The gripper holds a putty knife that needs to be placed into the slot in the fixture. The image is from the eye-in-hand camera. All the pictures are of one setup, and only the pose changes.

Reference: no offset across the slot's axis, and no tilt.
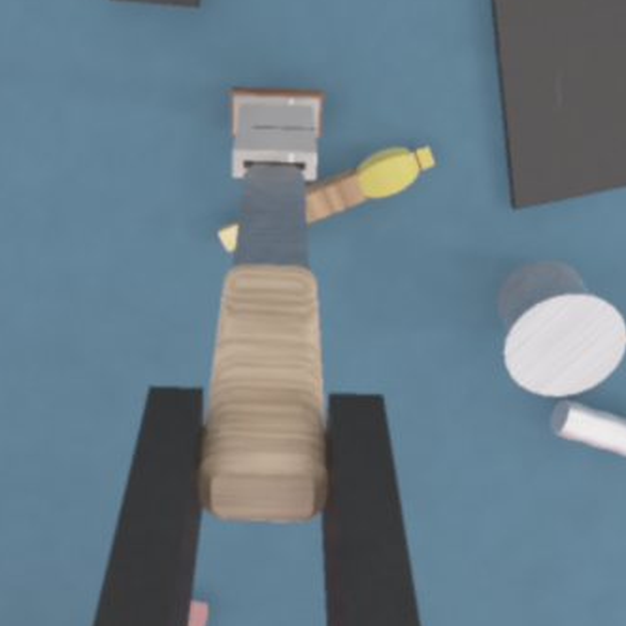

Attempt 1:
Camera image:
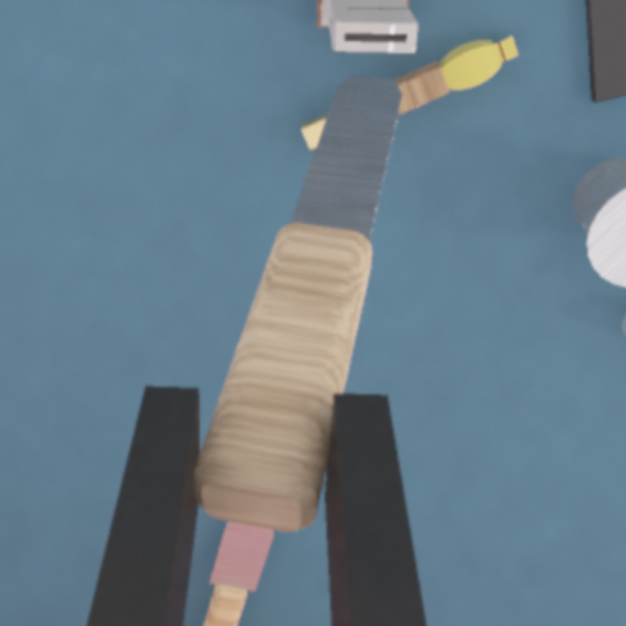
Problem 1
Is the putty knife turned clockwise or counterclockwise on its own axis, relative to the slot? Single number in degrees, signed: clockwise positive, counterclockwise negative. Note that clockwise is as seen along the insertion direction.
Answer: 0.5
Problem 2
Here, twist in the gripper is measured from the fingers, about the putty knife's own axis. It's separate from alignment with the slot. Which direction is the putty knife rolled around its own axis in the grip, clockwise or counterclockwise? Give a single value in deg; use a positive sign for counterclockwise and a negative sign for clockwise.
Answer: 1.2
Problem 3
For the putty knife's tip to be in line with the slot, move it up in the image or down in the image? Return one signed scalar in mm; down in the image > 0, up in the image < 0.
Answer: -3.5
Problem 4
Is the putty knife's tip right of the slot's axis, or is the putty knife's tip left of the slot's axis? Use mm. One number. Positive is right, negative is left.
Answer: -2.8
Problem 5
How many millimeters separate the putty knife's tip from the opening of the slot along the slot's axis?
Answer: Unclear from nearly end-on: about 13 to 40 mm. A look from the side would help.

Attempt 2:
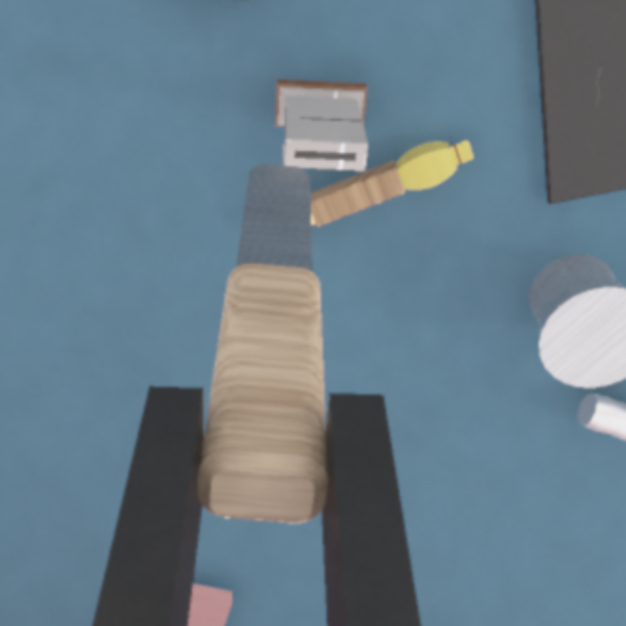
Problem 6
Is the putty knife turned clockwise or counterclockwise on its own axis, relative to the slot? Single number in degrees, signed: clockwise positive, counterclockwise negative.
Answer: 2.0
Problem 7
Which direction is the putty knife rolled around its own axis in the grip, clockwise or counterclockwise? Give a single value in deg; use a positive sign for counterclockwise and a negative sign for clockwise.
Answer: -2.9
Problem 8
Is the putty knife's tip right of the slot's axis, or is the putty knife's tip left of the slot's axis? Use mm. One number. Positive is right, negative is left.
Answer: -12.7
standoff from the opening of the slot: 6.8 mm

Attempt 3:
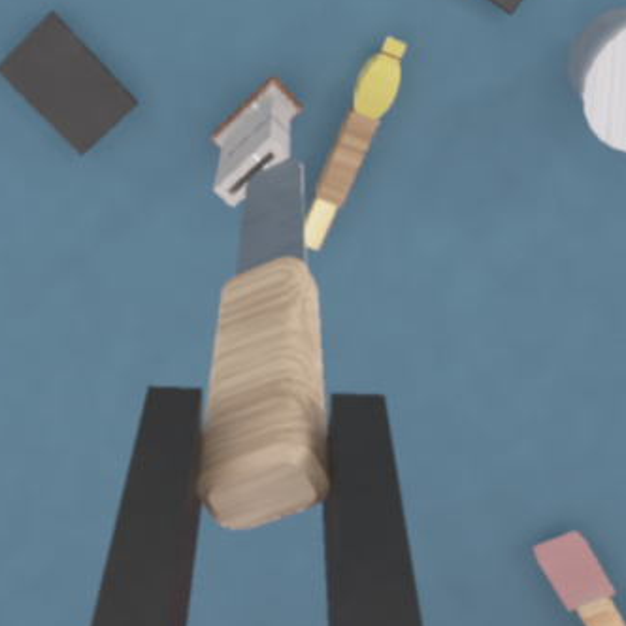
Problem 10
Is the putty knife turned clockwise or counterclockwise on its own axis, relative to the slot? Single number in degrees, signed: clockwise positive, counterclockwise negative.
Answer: 18.6
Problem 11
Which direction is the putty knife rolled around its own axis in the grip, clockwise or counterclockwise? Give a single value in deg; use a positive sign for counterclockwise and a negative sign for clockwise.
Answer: 26.8
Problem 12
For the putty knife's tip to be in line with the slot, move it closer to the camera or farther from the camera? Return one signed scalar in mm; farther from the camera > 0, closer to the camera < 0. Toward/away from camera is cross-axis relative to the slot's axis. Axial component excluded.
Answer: 6.8
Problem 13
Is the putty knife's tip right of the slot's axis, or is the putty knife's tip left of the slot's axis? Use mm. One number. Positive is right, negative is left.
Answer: 6.4
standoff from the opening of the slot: 10.7 mm
